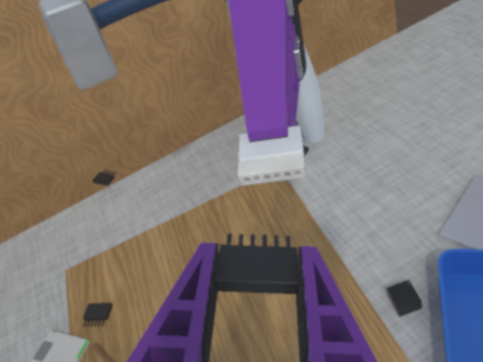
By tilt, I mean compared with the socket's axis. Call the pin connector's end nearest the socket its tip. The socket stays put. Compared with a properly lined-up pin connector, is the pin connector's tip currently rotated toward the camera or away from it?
The tip is rotated 8° away from the camera.
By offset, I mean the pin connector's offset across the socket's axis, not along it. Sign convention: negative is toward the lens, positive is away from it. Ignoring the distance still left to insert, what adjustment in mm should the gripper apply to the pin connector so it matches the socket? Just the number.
-1.0
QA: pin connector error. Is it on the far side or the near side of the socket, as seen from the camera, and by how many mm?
Far side, 1.0 mm
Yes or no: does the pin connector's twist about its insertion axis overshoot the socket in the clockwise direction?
Yes
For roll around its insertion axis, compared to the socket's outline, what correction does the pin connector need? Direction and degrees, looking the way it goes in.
Counterclockwise 12°
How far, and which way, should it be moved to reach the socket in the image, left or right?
4.5 mm right
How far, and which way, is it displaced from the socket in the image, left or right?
4.5 mm left
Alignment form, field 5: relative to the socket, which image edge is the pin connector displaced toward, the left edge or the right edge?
Left edge
